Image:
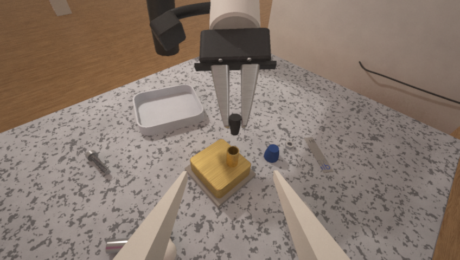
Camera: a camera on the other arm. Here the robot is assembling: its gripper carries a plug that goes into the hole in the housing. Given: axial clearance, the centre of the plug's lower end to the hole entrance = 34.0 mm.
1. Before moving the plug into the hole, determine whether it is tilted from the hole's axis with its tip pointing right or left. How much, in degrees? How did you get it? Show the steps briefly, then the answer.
Tip at [234, 132]
20 mm back along its center line: [235, 119]
If it were straight, that would be at [235, 120]
The difference has a component of 0.6 px left
At about 0.89 px/mm, that's 0.6 / 0.89 = 0.7 mm
Its upper end leans asin(0.7 / 20) = 2° that way, so its tip points right
Answer: 2° right
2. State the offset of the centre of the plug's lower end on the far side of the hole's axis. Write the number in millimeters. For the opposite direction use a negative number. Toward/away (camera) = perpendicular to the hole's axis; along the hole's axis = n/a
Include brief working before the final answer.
Tip at [234, 132], hole at [233, 150]
Gap along the axis ≈ 34.0 mm
Pushed straight in, it lands at [233, 150]
Its miss has a component of 0.1 px farther from the camera
Scale that way ≈ 0.61 px/mm
Offset = 0.1 / 0.61 = 0.2 mm
Answer: +0.2
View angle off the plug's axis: 48°
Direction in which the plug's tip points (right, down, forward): [-0.02, 0.76, 0.65]
